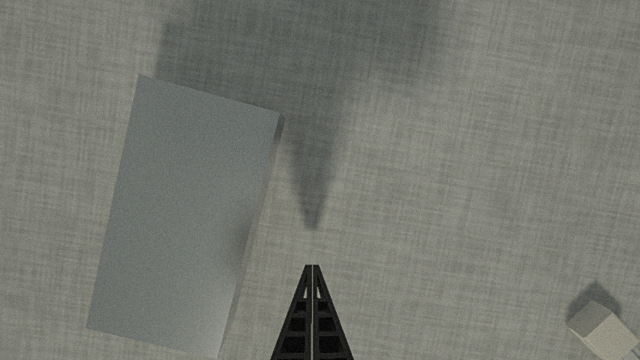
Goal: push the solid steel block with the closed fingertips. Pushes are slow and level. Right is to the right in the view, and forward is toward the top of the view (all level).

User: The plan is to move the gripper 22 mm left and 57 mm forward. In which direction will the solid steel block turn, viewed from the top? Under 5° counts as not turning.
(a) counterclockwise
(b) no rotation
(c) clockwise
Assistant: a
